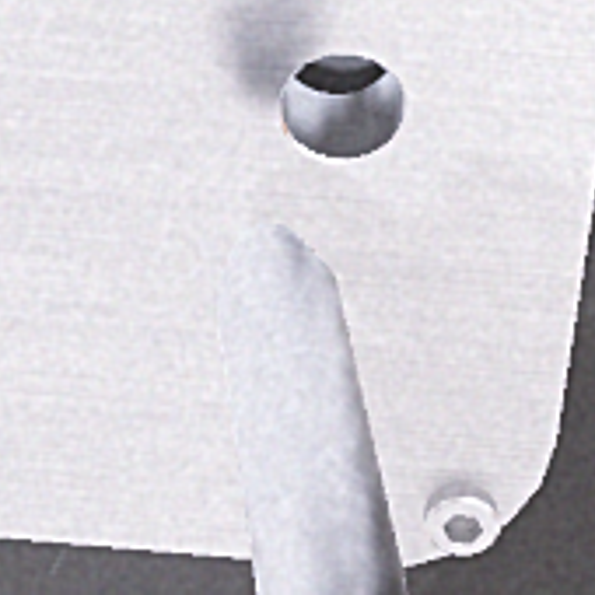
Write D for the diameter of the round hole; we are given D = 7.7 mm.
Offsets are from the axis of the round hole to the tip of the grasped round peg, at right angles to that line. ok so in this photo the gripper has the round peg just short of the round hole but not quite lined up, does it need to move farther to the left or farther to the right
farther to the right
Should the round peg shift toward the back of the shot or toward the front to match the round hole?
Toward the front
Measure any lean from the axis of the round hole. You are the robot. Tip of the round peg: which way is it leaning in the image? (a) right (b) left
b
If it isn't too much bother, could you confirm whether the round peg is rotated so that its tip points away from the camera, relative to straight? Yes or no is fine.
Yes
